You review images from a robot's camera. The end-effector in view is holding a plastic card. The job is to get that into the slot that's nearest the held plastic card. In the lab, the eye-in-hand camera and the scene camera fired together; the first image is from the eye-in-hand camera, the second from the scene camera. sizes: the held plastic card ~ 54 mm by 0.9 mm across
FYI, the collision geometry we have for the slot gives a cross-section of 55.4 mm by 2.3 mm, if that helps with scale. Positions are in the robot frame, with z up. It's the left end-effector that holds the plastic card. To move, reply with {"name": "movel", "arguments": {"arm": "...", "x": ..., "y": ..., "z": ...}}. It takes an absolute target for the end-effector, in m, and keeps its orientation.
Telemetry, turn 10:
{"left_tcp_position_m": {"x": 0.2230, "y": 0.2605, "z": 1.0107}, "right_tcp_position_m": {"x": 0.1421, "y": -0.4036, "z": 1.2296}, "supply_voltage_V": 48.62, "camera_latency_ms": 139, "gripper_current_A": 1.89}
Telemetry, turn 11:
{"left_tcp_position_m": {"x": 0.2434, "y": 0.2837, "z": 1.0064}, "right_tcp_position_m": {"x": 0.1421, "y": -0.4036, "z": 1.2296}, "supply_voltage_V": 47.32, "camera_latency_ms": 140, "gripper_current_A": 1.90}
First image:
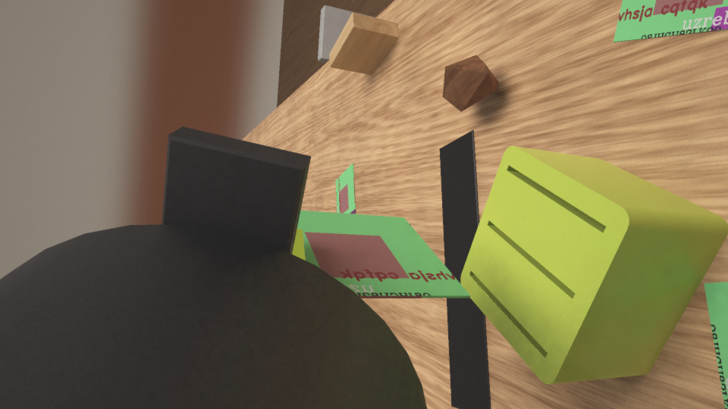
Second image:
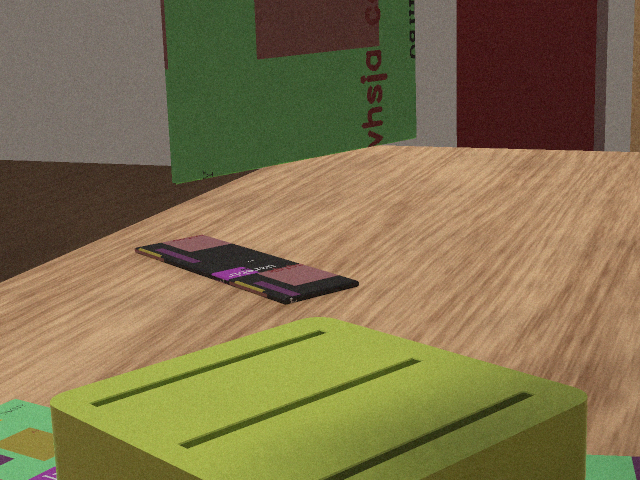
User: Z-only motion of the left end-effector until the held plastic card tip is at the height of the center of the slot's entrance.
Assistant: {"name": "movel", "arguments": {"arm": "left", "x": 0.2434, "y": 0.2837, "z": 0.9641}}

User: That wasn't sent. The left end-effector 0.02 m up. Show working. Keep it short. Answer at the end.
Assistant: Now at {"x": 0.2434, "y": 0.2837, "z": 1.0064}
Move by {"x": 0.0000, "y": 0.0000, "z": 0.0200}
x: 0.2434 + 0.0000 = 0.2434
y: 0.2837 + 0.0000 = 0.2837
z: 1.0064 + 0.0200 = 1.0264
Answer: {"name": "movel", "arguments": {"arm": "left", "x": 0.2434, "y": 0.2837, "z": 1.0264}}

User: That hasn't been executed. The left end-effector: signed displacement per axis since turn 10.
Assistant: {"x": 0.0204, "y": 0.0232, "z": -0.0043}
